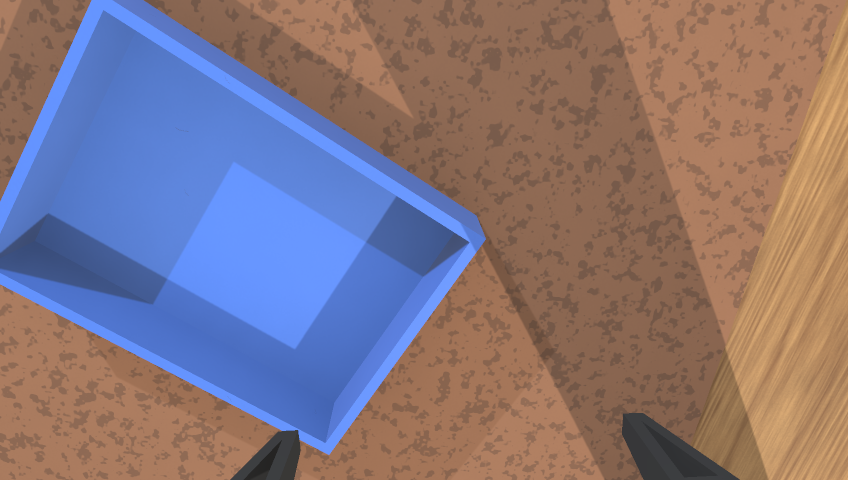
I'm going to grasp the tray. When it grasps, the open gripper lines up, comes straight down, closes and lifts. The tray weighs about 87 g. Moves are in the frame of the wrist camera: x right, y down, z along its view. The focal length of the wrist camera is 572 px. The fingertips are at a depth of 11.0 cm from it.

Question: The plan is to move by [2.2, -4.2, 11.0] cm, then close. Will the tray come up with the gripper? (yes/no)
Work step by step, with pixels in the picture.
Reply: Open fingertips: [420, 231] and [581, 223]
Their height above the table: 0.7 cm
Way in: clear.
The fingers overlap it by 2.3 cm from their tips.
Width at the pads: 0.9 cm
Once gripped, the pads press on it about 20° from head-on.
Weight: about 87 g
Center of mass: [244, 235], 8.4 cm horizontally from the middle of where it's gripped
The pads can hold that.
Answer: yes

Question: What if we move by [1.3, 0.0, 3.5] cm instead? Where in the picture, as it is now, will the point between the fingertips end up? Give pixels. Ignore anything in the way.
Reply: [501, 385]

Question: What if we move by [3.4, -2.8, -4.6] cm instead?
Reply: [789, 322]

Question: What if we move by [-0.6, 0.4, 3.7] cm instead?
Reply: [430, 399]
